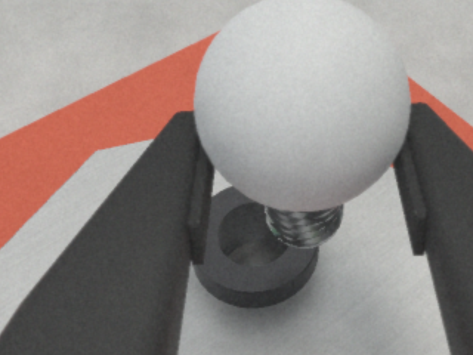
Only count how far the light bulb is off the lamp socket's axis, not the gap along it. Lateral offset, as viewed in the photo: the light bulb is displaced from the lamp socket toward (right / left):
Right

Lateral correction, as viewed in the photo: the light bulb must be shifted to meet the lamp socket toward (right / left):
Left

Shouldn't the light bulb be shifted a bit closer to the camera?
No

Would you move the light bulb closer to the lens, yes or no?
No

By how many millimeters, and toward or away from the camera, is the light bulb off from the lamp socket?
7.8 mm toward the camera.

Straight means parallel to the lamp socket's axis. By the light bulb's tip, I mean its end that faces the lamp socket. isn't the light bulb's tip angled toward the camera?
no

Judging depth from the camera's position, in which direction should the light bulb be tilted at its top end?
Away from the camera's position

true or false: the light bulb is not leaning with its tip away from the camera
false
